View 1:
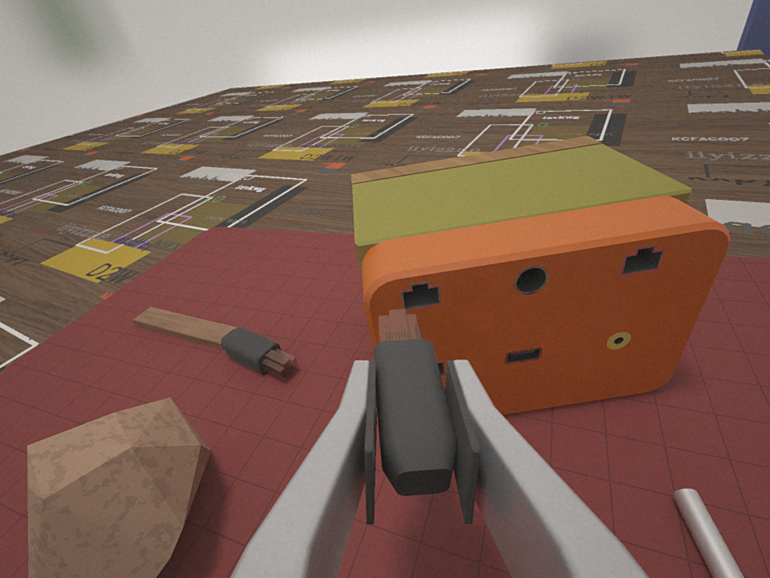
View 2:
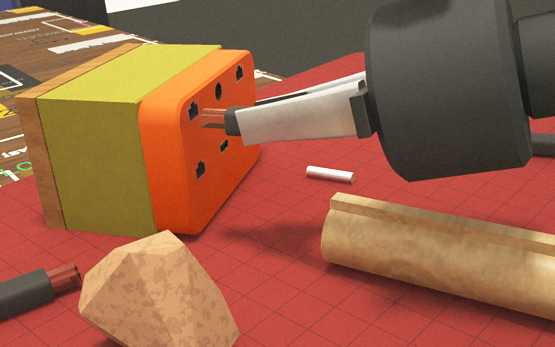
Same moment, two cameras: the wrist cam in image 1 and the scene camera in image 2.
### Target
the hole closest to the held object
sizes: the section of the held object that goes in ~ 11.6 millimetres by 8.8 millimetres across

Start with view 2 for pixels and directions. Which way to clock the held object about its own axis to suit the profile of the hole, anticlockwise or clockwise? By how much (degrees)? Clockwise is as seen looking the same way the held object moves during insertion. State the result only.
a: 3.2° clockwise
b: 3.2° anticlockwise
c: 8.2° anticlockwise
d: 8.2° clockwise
c
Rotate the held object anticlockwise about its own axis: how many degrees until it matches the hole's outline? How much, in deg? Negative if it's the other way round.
+8.2
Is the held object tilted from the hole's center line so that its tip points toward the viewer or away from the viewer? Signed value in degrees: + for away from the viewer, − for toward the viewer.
0.0
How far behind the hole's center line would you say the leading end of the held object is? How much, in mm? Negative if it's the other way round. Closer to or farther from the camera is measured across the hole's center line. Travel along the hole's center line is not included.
-9
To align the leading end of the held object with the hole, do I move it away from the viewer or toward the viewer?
away
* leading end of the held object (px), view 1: (396, 322)
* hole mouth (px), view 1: (421, 297)
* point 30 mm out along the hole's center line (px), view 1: (438, 362)
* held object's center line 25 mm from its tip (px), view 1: (407, 383)
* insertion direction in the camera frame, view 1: [-0.08, -0.57, 0.81]
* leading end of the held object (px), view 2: (204, 119)
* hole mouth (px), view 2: (193, 112)
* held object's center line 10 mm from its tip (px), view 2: (221, 120)
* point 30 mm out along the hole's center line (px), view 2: (243, 114)
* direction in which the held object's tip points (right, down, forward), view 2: [-0.96, -0.07, 0.29]
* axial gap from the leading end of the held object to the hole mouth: 10 mm
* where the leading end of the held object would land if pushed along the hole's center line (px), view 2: (186, 118)
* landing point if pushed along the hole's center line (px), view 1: (393, 302)
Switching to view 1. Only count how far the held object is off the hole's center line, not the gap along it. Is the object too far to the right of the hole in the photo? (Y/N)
N
